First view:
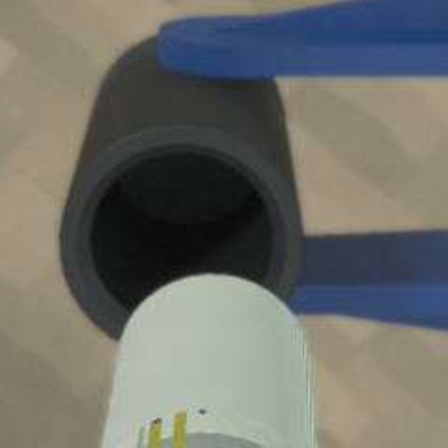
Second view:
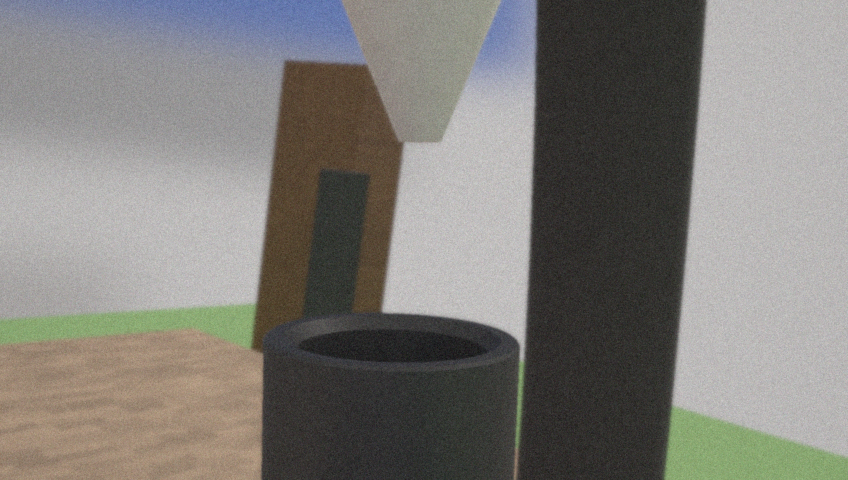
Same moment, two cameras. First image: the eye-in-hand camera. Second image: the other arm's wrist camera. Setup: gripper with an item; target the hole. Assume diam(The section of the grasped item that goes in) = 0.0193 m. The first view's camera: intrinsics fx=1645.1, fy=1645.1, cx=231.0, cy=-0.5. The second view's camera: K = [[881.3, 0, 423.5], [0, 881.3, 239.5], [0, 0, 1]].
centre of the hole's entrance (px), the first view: (181, 245)
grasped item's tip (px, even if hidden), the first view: (216, 296)
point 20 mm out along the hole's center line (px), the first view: (177, 305)
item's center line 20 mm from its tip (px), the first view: (212, 376)
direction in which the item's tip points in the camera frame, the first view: [0.01, -0.22, 0.98]
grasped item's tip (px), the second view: (420, 141)
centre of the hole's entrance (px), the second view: (392, 336)
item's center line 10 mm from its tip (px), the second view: (420, 52)
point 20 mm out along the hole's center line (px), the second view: (397, 171)
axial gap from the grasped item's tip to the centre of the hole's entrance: 23.5 mm
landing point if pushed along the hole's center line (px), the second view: (413, 344)
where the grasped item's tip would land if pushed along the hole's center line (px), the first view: (216, 226)
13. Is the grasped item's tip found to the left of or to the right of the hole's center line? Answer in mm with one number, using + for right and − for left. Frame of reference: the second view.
2.5
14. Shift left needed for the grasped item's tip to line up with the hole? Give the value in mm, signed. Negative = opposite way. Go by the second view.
2.5
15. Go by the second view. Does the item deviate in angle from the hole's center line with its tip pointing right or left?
right
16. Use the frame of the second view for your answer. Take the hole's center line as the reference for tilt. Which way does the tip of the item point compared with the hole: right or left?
Right
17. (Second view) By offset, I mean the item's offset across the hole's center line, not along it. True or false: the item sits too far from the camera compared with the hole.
False
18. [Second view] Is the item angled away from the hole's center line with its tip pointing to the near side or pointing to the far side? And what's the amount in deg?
1° to the near side
